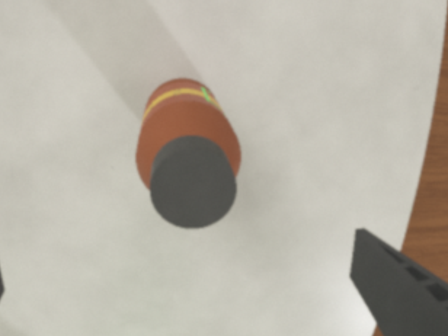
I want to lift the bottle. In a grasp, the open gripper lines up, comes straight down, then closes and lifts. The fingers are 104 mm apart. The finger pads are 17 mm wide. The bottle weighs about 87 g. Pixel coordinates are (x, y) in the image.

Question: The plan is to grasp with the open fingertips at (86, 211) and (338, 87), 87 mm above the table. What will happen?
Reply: It's held firmly, and lifts cleanly.
